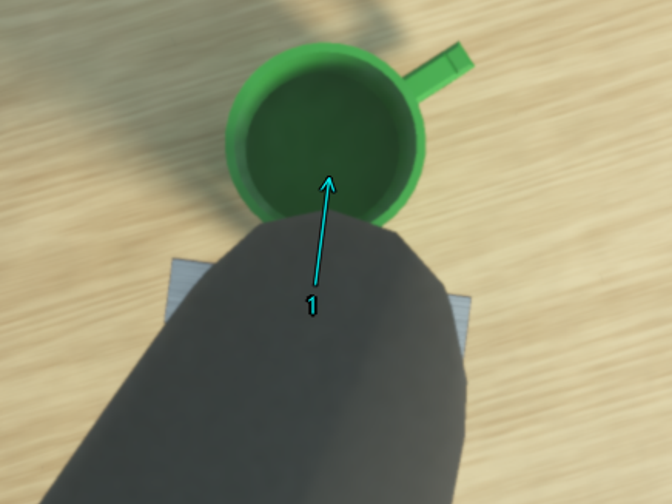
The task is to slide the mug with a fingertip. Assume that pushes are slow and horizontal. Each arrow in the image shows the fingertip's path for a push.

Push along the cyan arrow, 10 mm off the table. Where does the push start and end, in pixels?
From [315, 284] to [329, 178]

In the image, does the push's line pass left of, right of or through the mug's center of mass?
Through it

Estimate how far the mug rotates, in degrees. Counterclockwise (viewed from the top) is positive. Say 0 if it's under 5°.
0
